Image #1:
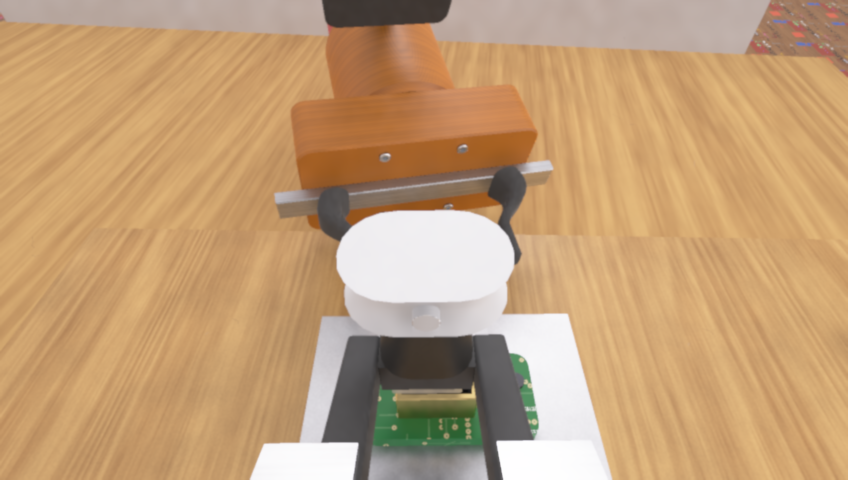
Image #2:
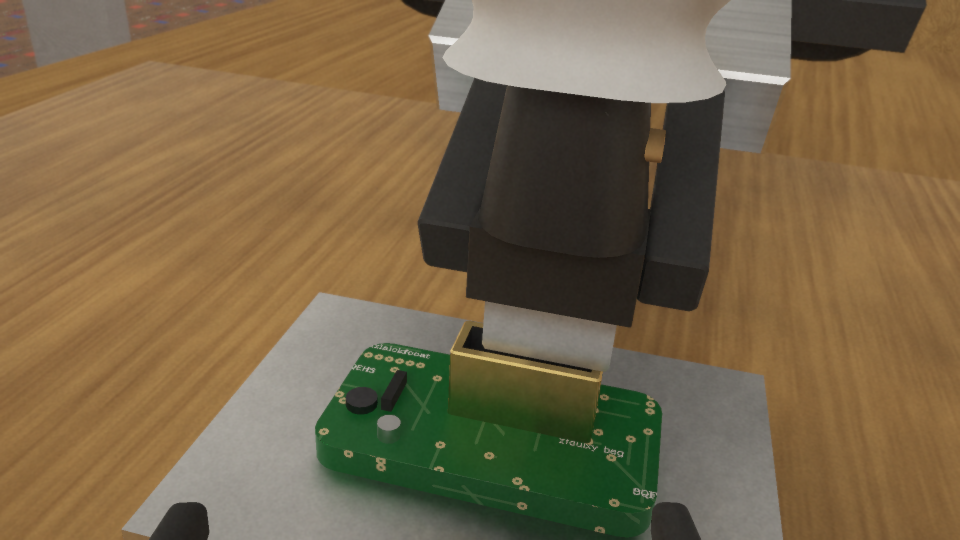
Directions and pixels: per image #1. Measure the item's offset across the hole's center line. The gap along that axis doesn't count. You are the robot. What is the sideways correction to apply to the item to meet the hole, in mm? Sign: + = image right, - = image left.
+3.3 mm
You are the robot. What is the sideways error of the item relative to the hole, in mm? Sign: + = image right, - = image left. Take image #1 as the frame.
-3.3 mm
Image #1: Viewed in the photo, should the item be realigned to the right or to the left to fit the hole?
Right
